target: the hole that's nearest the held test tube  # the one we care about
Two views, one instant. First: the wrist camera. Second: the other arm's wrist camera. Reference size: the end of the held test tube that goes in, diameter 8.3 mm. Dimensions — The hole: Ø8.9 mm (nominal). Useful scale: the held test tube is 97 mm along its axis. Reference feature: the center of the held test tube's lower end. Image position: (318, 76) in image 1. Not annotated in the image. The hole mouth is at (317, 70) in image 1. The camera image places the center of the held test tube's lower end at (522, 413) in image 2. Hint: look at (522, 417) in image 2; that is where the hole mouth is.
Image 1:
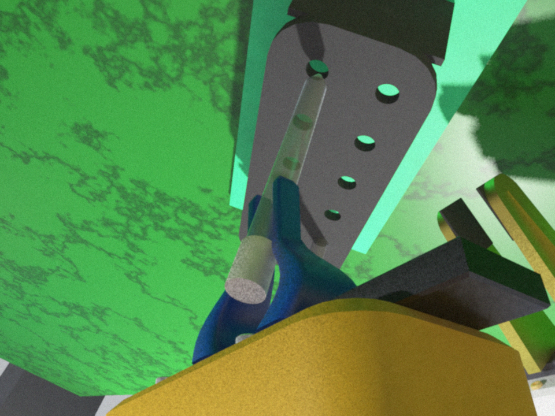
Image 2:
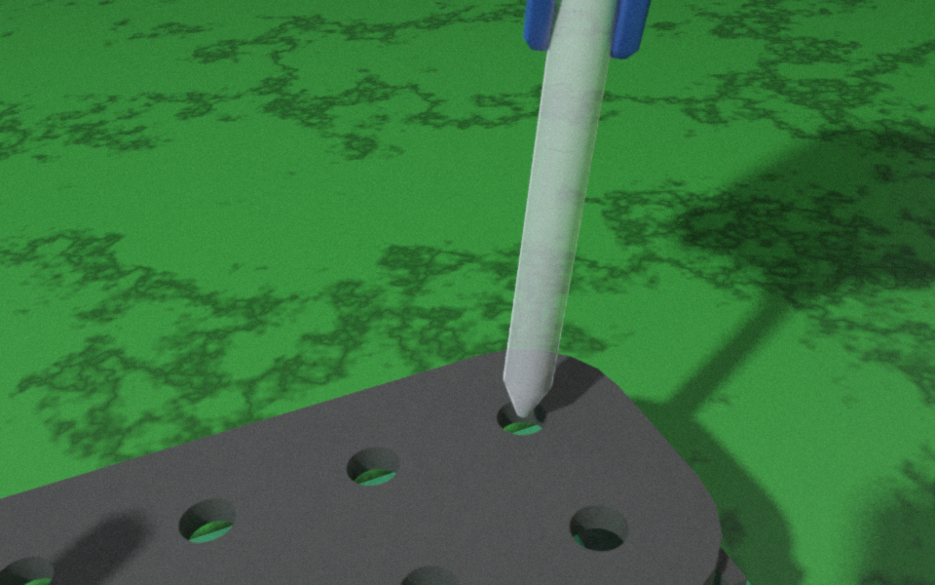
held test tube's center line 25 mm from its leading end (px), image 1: (305, 114)
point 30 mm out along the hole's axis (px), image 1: (293, 123)
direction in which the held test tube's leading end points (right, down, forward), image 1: [0.23, -0.70, 0.67]
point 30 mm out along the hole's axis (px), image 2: (517, 272)
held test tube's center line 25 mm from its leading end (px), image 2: (541, 293)
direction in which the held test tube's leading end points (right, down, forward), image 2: [-0.08, 0.83, 0.56]
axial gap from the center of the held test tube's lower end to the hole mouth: 2 mm
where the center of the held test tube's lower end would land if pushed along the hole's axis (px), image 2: (523, 422)
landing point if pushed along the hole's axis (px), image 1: (320, 72)
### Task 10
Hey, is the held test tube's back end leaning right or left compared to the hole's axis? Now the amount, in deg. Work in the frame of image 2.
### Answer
8 deg right
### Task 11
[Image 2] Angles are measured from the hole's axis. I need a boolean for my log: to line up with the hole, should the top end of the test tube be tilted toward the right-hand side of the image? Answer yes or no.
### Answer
no
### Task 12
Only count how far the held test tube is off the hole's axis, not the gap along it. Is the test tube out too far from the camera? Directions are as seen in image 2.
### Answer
No
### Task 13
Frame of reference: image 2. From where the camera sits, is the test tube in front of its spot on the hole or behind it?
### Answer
in front
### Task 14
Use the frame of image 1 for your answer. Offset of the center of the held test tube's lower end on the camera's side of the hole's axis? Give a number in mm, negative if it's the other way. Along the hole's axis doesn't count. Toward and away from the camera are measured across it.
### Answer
0
